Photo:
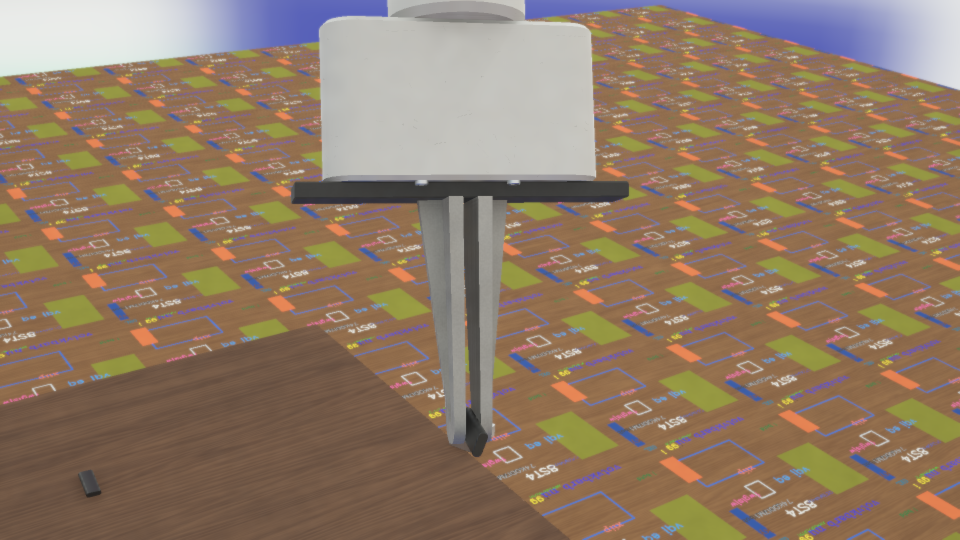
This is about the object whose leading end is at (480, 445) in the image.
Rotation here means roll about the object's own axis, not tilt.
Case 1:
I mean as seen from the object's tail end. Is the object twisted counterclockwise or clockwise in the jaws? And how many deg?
Counterclockwise, 18°
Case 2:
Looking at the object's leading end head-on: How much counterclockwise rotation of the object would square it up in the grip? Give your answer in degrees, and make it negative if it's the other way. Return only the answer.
+18
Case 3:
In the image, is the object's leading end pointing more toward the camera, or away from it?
Toward
